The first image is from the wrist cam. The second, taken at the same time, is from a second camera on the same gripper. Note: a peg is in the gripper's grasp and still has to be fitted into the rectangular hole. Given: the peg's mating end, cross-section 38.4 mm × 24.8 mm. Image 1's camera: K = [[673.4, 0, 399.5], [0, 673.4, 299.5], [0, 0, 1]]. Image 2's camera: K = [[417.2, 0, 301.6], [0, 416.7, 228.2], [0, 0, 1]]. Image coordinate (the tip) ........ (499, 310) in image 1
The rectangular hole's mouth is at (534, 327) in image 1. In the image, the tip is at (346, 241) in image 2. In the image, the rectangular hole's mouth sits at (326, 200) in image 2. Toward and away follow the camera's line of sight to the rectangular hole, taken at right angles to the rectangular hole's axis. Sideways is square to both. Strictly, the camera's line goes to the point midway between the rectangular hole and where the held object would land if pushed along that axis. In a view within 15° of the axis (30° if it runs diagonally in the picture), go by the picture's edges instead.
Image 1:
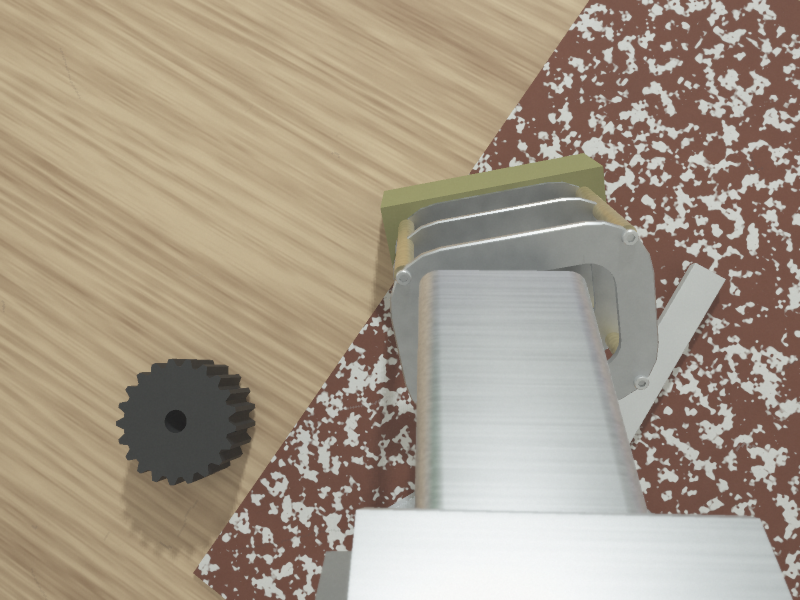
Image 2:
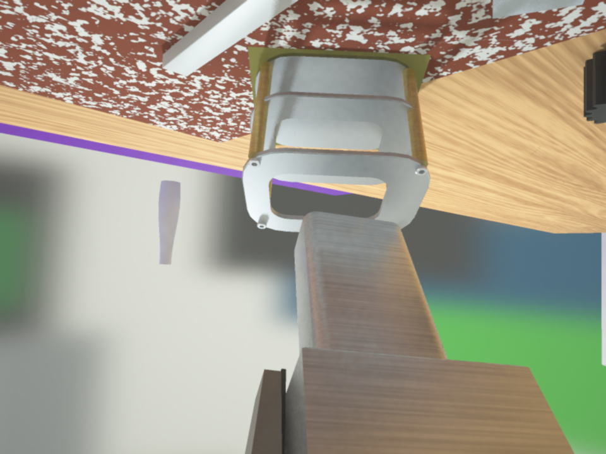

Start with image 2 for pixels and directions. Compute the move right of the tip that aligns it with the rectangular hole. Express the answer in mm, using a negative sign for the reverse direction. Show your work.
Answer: Tip at (346, 241), rectangular hole at (326, 200)
Gap along the axis ≈ 11.5 mm
Pushed straight in, it lands at (346, 216)
Its miss has a component of 19.6 px right
Scale that way ≈ 2.56 px/mm
Offset = 19.6 / 2.56 = 7.7 mm
Answer: -7.7
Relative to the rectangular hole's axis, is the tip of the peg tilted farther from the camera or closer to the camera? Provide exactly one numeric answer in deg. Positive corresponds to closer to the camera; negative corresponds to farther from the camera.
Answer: -20
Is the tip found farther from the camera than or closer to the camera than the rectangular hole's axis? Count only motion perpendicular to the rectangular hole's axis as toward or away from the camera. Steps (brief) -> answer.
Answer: Image 2: tip at (346, 241), rectangular hole at (326, 200)
Image 1: tip at (499, 310), rectangular hole at (534, 327)
Let g be the gap along the axis, d the offset away from image 2's camera, and s the offset to the right in image 2
s ≈ 7.7 mm
In image 2 it looks 16.1 mm out along the axis: 0.82 g + 0.57 d - 0.02 s = 16.1
In image 1 it looks -6.6 mm out along the axis: 0.43 g - 0.9 d - 0.12 s = -6.6
Solving: g = 11.6 mm, d = 11.8 mm
Answer: Farther
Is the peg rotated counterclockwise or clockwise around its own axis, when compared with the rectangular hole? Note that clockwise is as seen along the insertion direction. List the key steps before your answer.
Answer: Across its tip, its midline runs from (298, 235) to (393, 247)
Matched to the rectangular hole, that would run from (297, 242) to (395, 240)
So it's rolled about 11° clockwise
Answer: Clockwise
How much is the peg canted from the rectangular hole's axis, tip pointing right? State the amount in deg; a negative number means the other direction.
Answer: -6
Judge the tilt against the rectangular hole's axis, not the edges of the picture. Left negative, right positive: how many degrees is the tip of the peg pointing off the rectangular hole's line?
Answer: -6°
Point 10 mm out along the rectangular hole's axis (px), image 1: (540, 343)
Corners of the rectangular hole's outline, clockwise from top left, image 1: (441, 288), (614, 258), (623, 365), (460, 391)
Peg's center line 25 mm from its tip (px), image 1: (508, 391)
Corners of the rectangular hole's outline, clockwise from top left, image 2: (267, 172), (391, 178), (376, 223), (271, 218)
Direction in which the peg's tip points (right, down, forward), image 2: [-0.05, -0.63, 0.77]
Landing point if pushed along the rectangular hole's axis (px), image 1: (494, 293)
